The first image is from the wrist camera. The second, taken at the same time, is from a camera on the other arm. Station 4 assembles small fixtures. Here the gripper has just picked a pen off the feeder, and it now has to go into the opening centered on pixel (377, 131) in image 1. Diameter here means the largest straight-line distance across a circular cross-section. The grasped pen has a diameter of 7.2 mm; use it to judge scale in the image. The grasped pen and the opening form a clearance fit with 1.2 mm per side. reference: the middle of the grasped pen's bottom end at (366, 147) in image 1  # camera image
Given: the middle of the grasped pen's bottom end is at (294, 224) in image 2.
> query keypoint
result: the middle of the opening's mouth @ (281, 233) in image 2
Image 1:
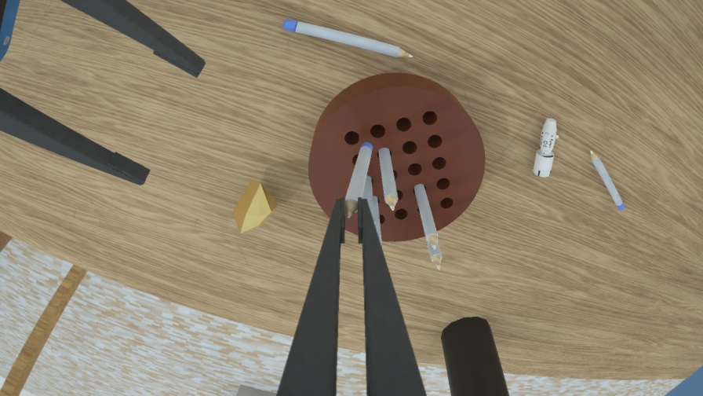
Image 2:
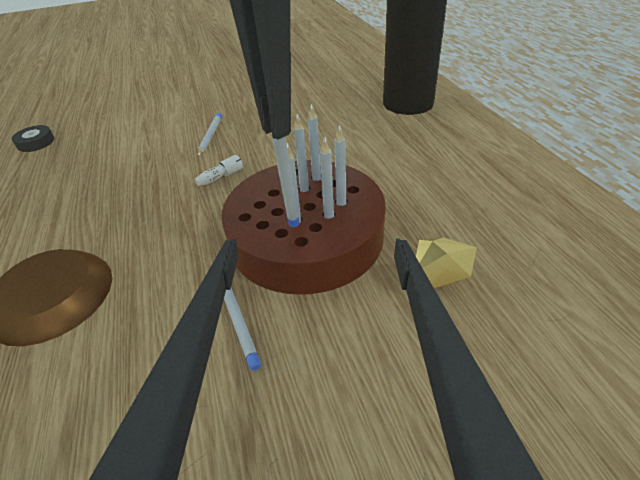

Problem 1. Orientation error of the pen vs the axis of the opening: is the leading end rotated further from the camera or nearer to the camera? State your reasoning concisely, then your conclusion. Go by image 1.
If it were straight, the pen would be seen about 27° from end-on
It's seen about 20° from end-on
Its back end leans 27 - 20 = 7° nearer to the camera, so its leading end points further from the camera
Final answer: further

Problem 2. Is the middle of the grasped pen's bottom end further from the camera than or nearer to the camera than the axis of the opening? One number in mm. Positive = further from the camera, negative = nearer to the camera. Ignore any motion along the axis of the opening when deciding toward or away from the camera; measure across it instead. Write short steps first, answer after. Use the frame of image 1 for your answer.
Image 1: leading end at (366, 147), opening at (377, 131)
Image 2: leading end at (294, 224), opening at (281, 233)
Let g be the gap along the axis, d the offset away from image 1's camera, and s the offset to the right in image 1
s ≈ -7.9 mm
In image 1 it looks 8.8 mm out along the axis: 0.42 g + 0.91 d + 0.04 s = 8.8
In image 2 it looks 4.8 mm out along the axis: 0.75 g + 0.39 d + 0.53 s = 4.8
Solving: g = 8.9 mm, d = 5.9 mm
Final answer: 5.9

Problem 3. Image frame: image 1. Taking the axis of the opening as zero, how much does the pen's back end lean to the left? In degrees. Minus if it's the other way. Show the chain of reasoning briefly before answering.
Leading end at (366, 147)
50 mm back along its center line: (358, 181)
If it were straight, that would be at (370, 191)
The difference has a component of 10.8 px to the left
At about 1.98 px/mm, that's 10.8 / 1.98 = 5.5 mm
Its back end leans asin(5.5 / 50) = 6° that way, so its leading end points to the right
Final answer: 6
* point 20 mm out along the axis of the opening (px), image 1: (379, 145)
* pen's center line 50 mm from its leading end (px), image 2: (284, 169)
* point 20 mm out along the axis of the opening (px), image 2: (277, 210)
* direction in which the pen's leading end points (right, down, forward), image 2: [0.07, 0.61, 0.79]
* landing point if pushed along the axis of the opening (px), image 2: (295, 233)
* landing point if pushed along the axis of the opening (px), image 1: (366, 140)
